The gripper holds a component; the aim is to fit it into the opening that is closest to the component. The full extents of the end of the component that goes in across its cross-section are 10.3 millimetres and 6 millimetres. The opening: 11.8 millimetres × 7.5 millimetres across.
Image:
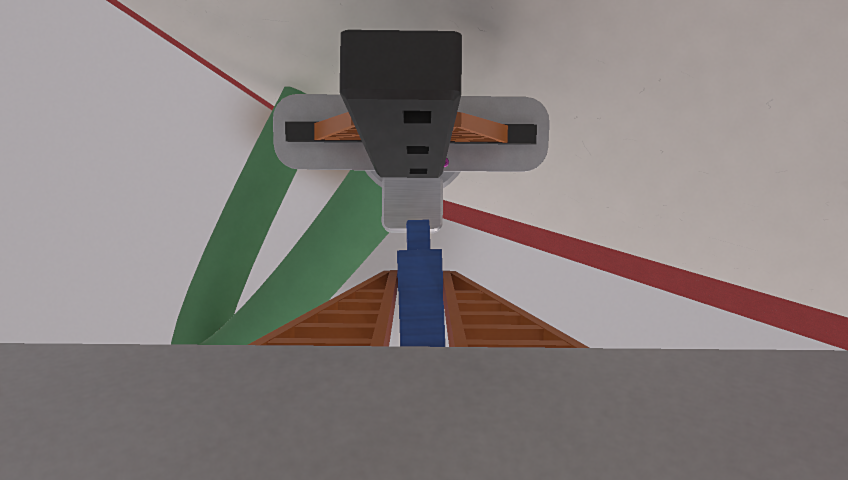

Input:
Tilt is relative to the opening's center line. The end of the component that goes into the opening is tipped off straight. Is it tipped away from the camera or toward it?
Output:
toward
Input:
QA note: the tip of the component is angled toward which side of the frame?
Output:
Left
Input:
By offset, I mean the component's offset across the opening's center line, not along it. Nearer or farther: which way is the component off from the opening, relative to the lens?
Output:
Farther
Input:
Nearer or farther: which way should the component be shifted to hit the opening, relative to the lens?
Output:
Nearer
